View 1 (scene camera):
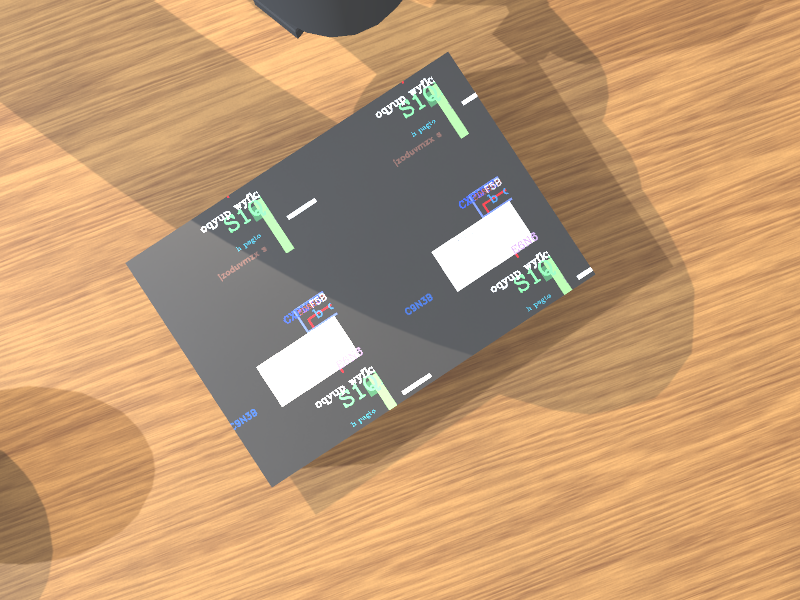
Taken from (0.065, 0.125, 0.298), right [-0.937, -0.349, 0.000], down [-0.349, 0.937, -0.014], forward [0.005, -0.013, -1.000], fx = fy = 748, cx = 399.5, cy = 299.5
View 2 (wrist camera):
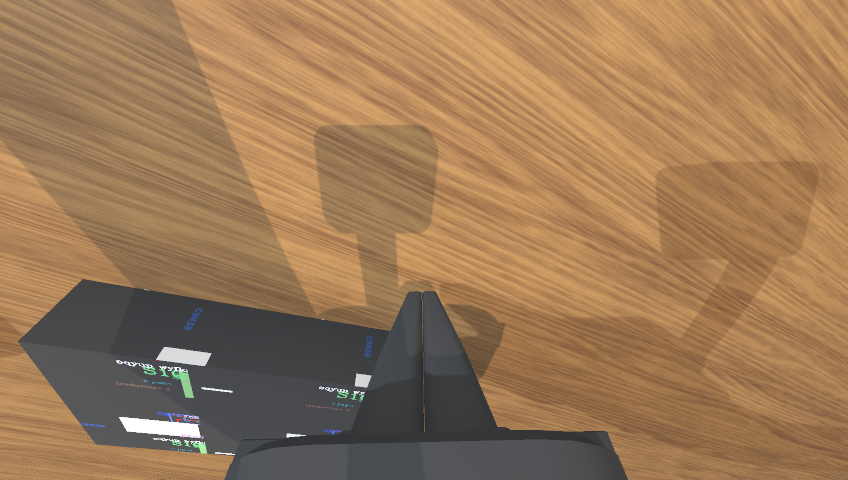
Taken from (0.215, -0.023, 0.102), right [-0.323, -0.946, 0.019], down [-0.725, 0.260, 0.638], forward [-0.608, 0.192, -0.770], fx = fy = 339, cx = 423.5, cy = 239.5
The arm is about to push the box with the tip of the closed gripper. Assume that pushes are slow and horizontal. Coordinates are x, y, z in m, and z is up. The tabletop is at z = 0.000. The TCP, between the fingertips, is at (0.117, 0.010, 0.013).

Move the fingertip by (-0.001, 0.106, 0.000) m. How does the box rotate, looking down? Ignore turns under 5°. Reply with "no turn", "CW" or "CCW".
CCW
